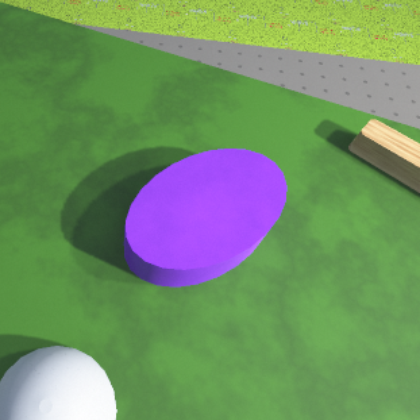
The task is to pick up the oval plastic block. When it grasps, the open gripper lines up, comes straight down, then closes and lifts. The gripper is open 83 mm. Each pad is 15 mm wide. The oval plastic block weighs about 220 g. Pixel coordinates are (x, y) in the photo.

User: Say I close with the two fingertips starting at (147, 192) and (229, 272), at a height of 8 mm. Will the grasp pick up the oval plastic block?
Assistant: Yes
